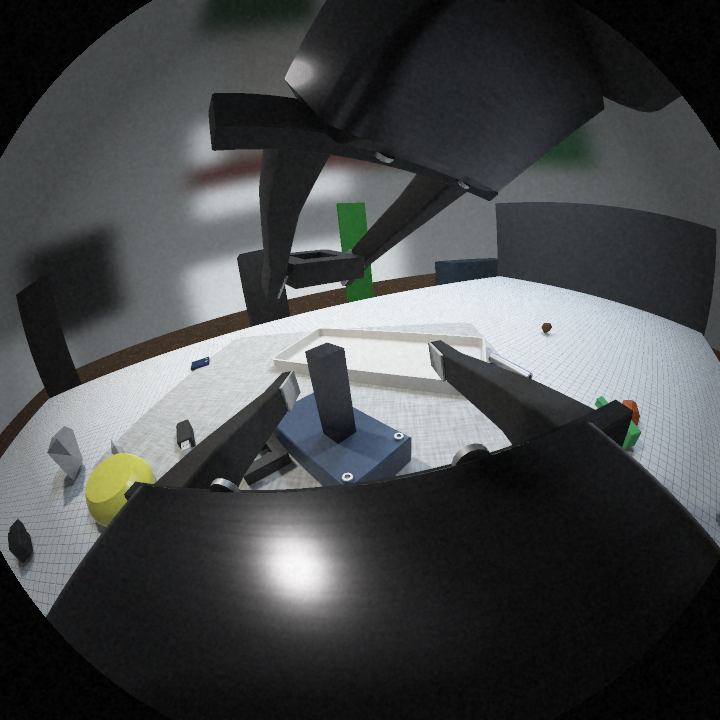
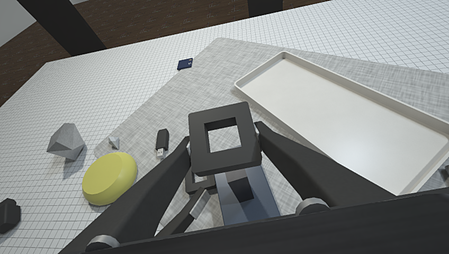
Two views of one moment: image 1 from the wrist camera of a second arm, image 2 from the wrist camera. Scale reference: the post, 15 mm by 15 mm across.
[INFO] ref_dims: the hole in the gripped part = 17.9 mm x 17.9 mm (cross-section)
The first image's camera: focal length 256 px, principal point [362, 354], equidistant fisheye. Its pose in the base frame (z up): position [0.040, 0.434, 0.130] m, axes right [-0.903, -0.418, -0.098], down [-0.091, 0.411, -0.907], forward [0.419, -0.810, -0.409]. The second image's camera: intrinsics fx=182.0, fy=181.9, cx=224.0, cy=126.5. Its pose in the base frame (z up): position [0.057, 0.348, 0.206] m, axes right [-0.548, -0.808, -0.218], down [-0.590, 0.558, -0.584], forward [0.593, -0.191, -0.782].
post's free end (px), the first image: [324, 349]
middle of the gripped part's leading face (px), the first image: [313, 275]
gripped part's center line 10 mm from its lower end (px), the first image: [313, 255]
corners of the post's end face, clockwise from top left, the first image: [304, 351], [327, 342], [344, 347], [321, 358]
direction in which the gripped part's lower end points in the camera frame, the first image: [-0.04, 0.86, 0.50]
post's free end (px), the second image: [234, 170]
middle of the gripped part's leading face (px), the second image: [224, 141]
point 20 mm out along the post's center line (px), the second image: [229, 158]
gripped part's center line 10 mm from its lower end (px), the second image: [221, 134]
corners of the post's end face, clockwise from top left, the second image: [222, 164], [241, 158], [247, 176], [227, 182]
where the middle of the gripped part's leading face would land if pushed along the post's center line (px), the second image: [235, 168]
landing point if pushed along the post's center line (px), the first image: [324, 348]
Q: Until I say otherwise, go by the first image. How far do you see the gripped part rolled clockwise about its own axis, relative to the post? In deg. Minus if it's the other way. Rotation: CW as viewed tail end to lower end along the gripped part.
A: 6
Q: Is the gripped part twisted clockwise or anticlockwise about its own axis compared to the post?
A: clockwise
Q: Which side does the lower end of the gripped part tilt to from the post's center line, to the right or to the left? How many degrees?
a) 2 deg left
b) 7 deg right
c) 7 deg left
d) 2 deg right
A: c
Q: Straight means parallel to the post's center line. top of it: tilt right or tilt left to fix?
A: left
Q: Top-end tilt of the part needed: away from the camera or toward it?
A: The top end needs tilting 7° away from the camera.
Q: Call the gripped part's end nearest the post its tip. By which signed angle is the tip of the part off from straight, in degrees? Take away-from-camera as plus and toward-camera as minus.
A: +7°
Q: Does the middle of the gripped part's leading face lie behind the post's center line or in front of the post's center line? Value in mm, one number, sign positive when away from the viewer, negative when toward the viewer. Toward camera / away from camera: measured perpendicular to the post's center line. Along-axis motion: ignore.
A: 1.6
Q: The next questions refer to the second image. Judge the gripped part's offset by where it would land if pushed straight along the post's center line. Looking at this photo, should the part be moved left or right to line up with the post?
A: It should be moved left.
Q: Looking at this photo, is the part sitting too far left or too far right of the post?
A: It's sitting too far right.
